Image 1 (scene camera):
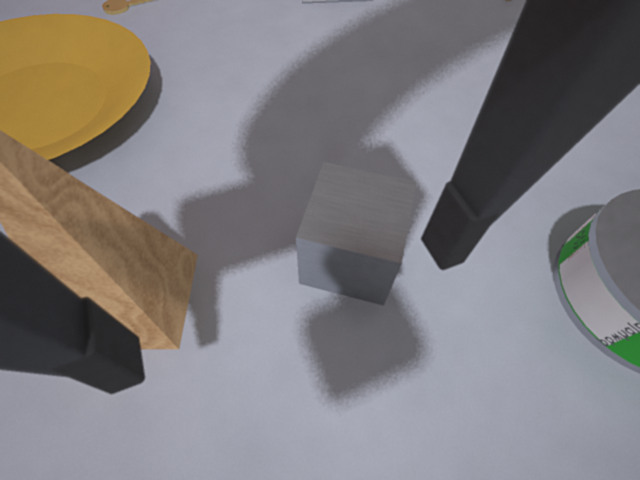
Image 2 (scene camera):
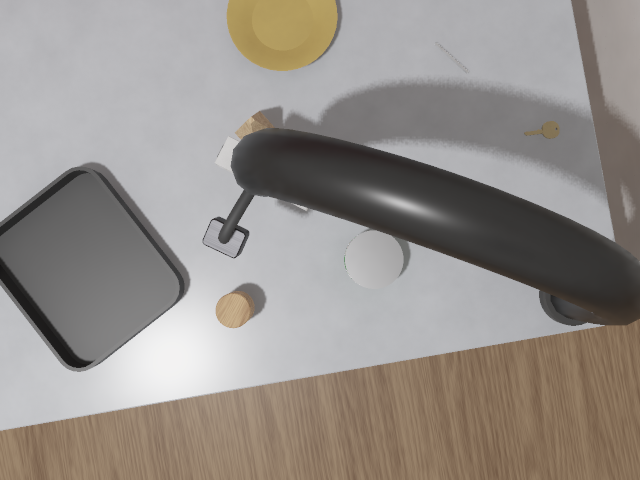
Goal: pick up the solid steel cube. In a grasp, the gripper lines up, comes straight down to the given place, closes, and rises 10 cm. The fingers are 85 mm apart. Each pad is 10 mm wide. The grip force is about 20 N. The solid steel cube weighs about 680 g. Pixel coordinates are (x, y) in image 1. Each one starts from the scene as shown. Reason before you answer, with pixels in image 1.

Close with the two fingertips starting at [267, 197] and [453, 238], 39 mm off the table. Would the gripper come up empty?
Way in: clear.
The fingers overlap it by 5 mm from their tips.
Width at the pads: 44 mm
Once gripped, the pads press on it head-on.
Weight: about 680 g
Center of mass: [354, 235], 1 mm horizontally from the middle of where it's gripped
The pads can hold that.
Answer: No.

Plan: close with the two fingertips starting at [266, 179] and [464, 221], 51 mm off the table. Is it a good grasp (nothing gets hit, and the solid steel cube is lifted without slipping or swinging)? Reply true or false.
Way in: clear.
Between the pads: nothing. They close 7 mm short of it.
Answer: false

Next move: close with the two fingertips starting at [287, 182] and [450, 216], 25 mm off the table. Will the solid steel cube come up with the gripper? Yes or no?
Way in: clear.
The fingers overlap it by 20 mm from their tips.
Width at the pads: 44 mm
Once gripped, the pads press on it head-on.
Weight: about 680 g
Center of mass: [354, 235], 21 mm horizontally from the middle of where it's gripped
The pads can hold that.
Answer: Yes

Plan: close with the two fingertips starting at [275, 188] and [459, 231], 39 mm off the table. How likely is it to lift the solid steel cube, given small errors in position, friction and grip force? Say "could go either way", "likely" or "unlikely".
Way in: clear.
The fingers overlap it by 5 mm from their tips.
Width at the pads: 43 mm
Once gripped, the pads press on it head-on.
Weight: about 680 g
Center of mass: [354, 235], 4 mm horizontally from the middle of where it's gripped
The pads can hold that.
Answer: likely

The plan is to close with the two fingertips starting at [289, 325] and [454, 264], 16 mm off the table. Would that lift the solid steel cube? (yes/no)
Way in: clear.
The fingers overlap it by 29 mm from their tips.
They meet a corner or a slope.
That's too steep for friction to hold.
Answer: no

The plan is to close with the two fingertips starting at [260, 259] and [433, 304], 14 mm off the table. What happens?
Way in: clear.
The fingers overlap it by 30 mm from their tips.
Width at the pads: 44 mm
Once gripped, the pads press on it head-on.
Weight: about 680 g
Center of mass: [354, 235], 21 mm horizontally from the middle of where it's gripped
The pads can hold that.
Answer: It's held firmly, and lifts cleanly.
